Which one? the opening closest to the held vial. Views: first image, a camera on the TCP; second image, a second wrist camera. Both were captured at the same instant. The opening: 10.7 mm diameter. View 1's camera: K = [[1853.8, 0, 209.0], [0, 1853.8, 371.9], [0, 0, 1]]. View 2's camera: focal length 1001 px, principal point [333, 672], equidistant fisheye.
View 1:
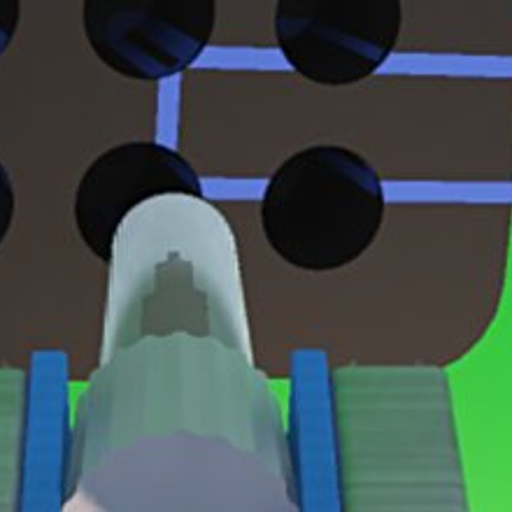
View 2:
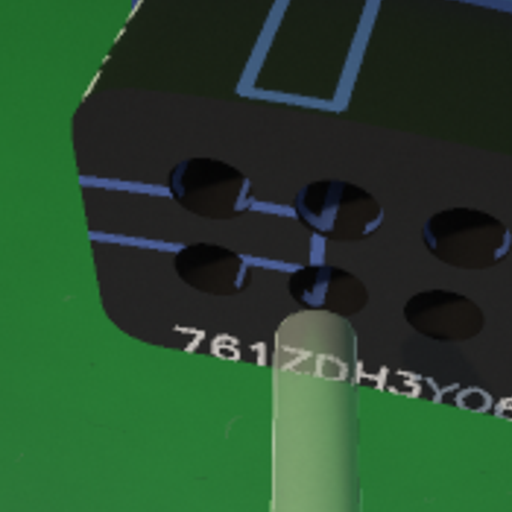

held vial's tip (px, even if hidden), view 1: [173, 251]
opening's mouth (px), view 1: [139, 206]
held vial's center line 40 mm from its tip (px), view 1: [178, 445]
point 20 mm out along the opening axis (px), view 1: [193, 266]
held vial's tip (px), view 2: [315, 332]
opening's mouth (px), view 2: [337, 211]
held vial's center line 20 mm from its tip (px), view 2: [316, 490]
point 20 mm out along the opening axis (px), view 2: [302, 340]
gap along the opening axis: 1.81 cm
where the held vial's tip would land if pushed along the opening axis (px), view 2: [346, 217]
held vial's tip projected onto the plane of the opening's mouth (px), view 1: [126, 198]

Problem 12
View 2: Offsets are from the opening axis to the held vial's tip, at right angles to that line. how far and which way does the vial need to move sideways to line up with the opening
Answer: 1.2 mm left

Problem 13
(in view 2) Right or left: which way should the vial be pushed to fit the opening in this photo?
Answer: It should be pushed to the left.

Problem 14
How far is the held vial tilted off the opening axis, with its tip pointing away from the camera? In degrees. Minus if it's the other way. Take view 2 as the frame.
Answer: 2

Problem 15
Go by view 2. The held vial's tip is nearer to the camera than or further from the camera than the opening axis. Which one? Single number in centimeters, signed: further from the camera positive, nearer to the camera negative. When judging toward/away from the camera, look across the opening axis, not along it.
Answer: 0.05
